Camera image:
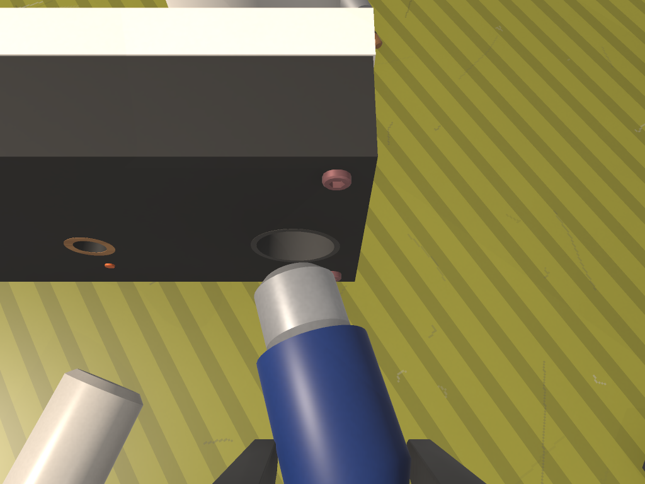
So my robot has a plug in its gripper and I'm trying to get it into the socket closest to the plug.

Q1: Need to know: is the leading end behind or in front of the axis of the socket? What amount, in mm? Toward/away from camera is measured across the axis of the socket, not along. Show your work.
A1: Leading end at (291, 277), socket at (295, 246)
Gap along the axis ≈ 8.5 mm
Pushed straight in, it lands at (292, 233)
Its miss has a component of 13.2 px toward the viewer
Scale that way ≈ 2.02 px/mm
Offset = 13.2 / 2.02 = 6.5 mm
Final answer: In front, 6.5 mm
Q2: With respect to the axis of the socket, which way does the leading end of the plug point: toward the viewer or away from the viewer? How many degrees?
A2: Away, 9°
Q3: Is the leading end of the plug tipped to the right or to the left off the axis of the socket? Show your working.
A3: Leading end at (291, 277)
30 mm back along its center line: (341, 449)
If it were straight, that would be at (287, 459)
The difference has a component of 53.0 px to the right
At about 6.51 px/mm, that's 53.0 / 6.51 = 8.1 mm
Its tail end leans asin(8.1 / 30) = 16° that way, so its leading end points to the left
Final answer: Left
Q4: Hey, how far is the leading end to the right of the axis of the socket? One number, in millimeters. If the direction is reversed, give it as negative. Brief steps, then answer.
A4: Leading end at (291, 277), socket at (295, 246)
Gap along the axis ≈ 8.5 mm
Pushed straight in, it lands at (292, 233)
Its miss has a component of 3.2 px to the left
Scale that way ≈ 5.26 px/mm
Offset = 3.2 / 5.26 = 0.6 mm
Final answer: -0.6
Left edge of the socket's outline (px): (256, 245)
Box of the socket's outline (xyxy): [256, 231, 334, 260]
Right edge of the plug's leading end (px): (318, 271)
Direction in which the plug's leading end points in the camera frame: [-0.28, -0.83, 0.48]
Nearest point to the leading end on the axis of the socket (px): (294, 288)
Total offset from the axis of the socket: 6.6 mm
